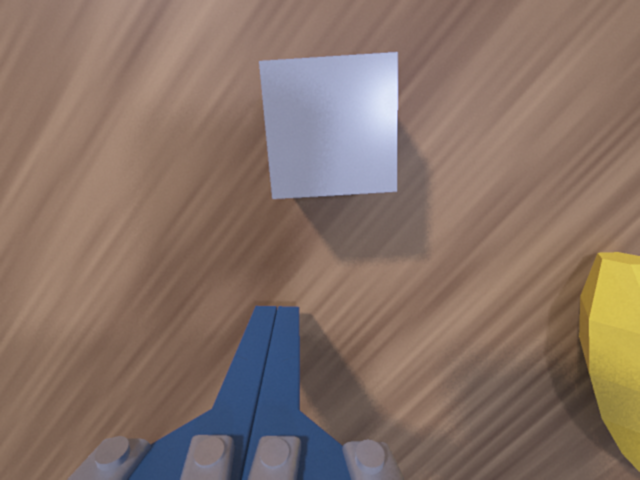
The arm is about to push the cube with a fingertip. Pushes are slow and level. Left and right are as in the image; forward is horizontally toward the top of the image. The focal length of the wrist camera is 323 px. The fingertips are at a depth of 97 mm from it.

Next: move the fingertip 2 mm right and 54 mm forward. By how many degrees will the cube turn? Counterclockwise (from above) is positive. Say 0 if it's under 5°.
-41

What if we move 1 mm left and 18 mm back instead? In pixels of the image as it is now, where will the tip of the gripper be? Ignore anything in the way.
[276, 372]
